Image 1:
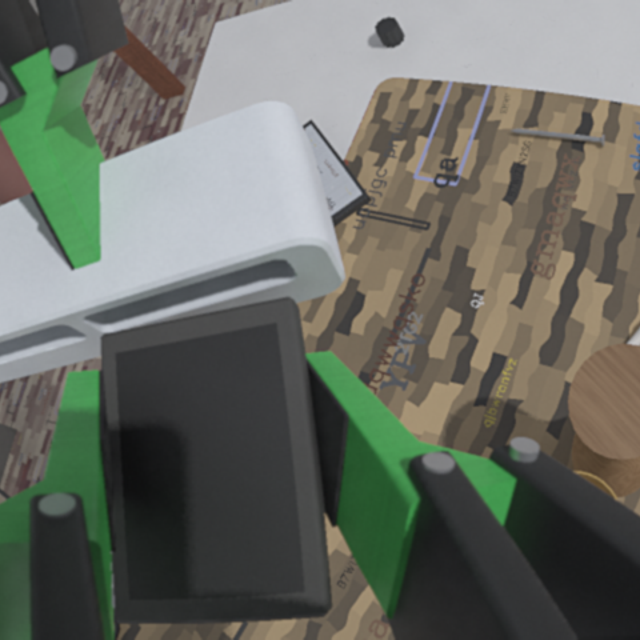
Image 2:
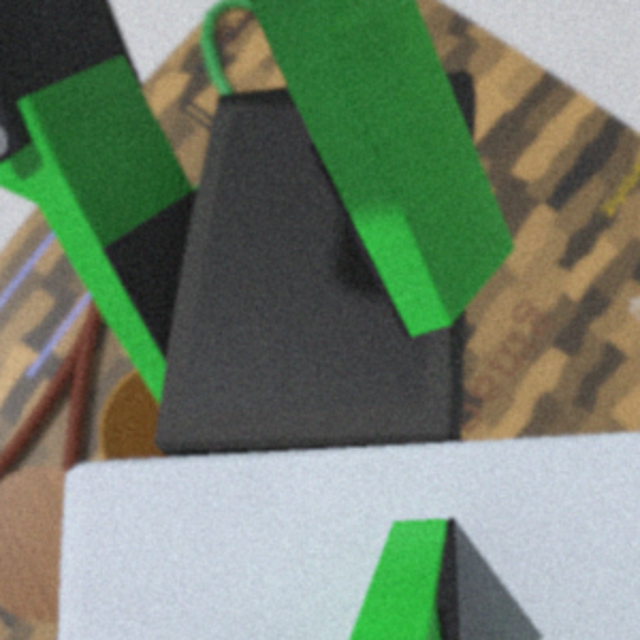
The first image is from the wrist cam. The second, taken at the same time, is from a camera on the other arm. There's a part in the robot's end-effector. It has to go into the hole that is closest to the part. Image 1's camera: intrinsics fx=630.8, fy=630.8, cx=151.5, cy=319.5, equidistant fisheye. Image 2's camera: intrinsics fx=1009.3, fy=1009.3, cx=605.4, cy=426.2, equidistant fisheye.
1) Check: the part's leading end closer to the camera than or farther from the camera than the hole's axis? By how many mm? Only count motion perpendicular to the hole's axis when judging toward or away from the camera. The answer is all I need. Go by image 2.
4 mm farther
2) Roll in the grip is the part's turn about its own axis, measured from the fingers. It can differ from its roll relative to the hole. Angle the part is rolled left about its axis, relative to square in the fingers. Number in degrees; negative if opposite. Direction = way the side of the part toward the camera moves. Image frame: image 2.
-25.3
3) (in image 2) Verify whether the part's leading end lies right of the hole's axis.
Yes
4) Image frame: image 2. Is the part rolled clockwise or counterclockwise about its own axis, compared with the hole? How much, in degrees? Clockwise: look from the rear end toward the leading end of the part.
3.7 degrees clockwise
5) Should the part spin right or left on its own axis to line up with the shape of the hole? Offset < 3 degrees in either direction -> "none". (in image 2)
Right
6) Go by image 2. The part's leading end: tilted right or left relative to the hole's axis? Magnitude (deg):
3.7 degrees left
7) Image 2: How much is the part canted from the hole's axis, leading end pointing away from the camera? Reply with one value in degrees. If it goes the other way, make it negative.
-2.6
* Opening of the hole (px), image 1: (186, 298)
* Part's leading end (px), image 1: (196, 319)
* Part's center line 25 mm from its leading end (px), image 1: (207, 441)
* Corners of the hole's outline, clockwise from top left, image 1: (79, 318), (283, 257), (298, 278), (105, 333)
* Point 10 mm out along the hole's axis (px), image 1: (191, 345)
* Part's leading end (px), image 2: (303, 454)
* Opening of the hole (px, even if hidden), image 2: (295, 469)
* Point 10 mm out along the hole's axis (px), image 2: (297, 395)
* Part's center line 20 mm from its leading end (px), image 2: (316, 317)
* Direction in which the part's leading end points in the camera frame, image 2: [0.02, 0.94, -0.35]
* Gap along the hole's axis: 3 mm
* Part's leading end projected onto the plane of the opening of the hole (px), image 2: (302, 477)
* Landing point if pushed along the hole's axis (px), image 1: (195, 305)
